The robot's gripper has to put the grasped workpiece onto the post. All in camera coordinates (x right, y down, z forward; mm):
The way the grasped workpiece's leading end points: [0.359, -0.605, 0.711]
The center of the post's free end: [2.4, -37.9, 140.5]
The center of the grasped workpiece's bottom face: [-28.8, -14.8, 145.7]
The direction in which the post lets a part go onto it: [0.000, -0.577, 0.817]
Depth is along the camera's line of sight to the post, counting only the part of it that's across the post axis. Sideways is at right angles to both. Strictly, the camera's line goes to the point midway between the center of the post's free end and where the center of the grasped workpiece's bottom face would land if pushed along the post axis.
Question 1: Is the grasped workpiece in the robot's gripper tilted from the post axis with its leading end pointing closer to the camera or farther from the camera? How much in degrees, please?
10° closer

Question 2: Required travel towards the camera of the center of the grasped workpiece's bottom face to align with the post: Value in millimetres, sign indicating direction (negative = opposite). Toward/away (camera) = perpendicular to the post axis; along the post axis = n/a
27.9

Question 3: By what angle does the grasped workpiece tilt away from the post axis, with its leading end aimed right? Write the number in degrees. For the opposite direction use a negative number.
19

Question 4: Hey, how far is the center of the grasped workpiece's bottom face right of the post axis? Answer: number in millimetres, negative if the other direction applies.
-25.9
